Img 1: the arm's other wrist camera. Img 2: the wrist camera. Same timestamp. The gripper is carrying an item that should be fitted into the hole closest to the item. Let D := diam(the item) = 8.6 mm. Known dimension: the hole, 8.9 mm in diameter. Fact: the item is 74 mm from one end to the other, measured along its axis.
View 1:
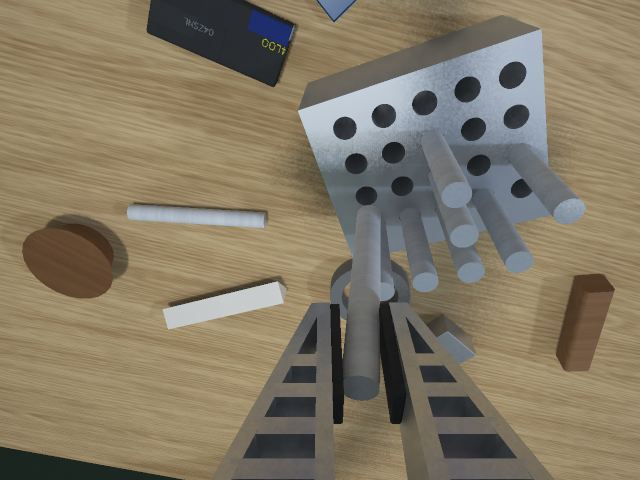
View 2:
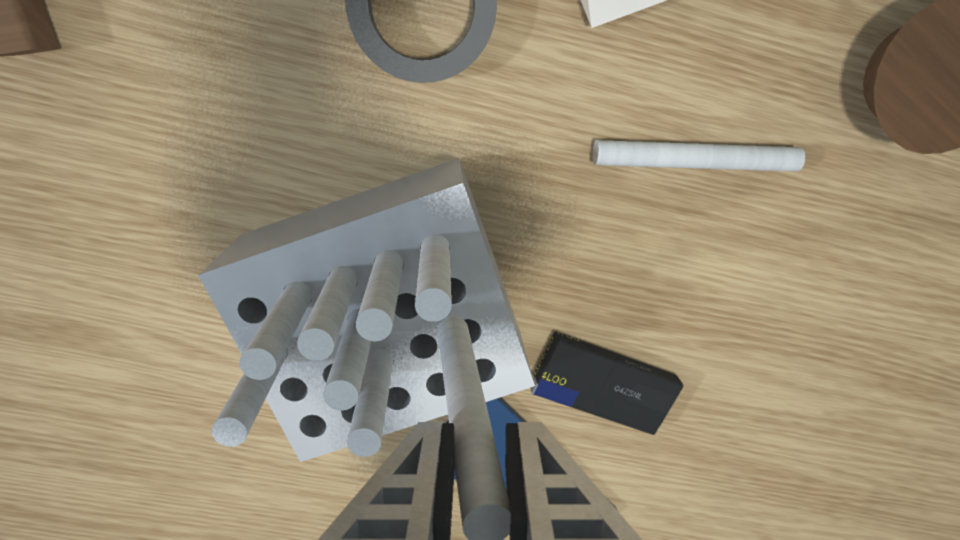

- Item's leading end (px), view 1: (368, 215)
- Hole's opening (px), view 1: (366, 196)
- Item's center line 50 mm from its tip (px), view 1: (363, 311)
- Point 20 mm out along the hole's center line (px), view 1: (368, 221)
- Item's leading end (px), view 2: (452, 330)
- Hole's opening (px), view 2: (451, 291)
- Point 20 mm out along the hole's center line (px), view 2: (452, 318)
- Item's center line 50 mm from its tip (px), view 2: (472, 438)
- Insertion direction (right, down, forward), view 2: [-0.06, -0.35, 0.94]
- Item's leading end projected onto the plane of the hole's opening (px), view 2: (451, 300)
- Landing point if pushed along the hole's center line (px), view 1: (367, 188)

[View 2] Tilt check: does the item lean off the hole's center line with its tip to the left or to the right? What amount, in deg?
Left, 4 deg

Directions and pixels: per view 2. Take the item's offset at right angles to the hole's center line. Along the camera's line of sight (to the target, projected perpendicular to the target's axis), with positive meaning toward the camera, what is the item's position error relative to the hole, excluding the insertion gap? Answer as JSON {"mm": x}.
{"mm": -3.3}

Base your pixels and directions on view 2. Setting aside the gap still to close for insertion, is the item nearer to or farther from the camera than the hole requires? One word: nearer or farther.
farther
